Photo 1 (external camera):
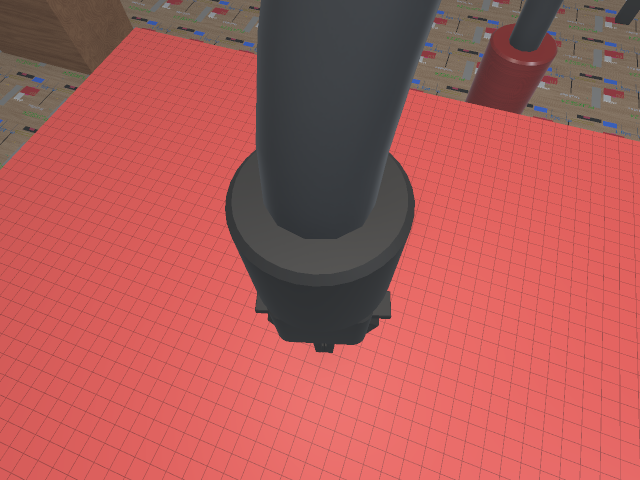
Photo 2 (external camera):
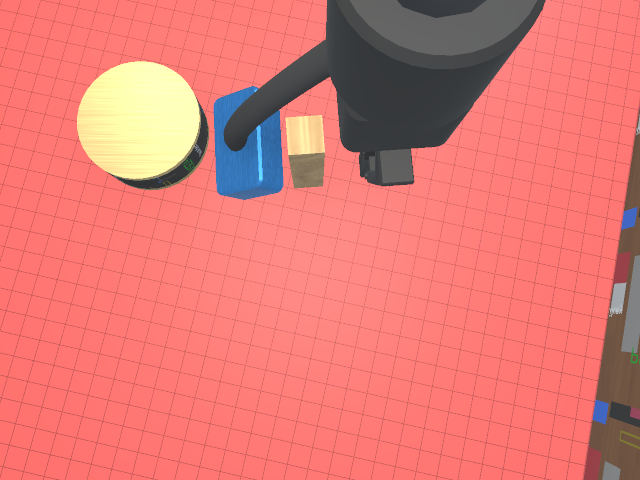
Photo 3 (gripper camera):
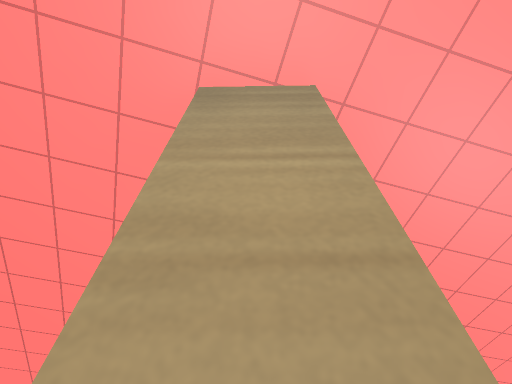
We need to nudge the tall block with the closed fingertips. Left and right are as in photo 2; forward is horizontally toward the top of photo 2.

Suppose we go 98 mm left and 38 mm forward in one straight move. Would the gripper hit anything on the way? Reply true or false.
true
